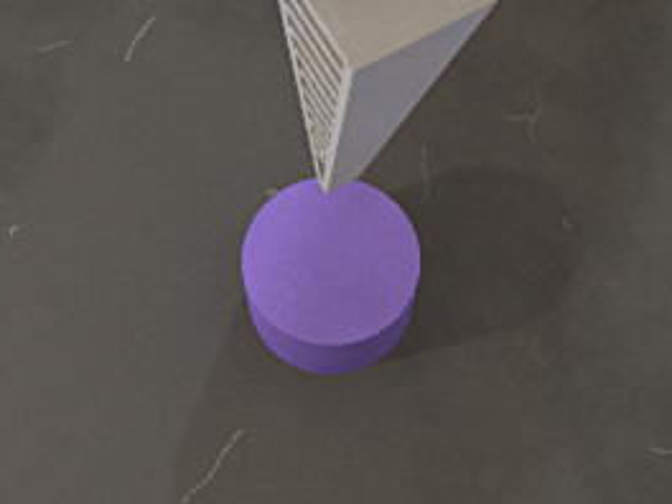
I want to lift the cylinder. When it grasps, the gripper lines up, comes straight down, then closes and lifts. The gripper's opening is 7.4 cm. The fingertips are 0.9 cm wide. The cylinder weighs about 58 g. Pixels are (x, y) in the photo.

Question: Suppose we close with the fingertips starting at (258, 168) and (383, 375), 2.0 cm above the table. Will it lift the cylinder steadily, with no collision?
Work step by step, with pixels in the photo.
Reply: Way in: clear.
The fingers overlap it by 1.2 cm from their tips.
Width at the pads: 5.0 cm
Once gripped, the pads press on it head-on.
Weight: about 58 g
Center of mass: (330, 276), 0.2 cm horizontally from the middle of where it's gripped
The pads can hold that.
Answer: Yes
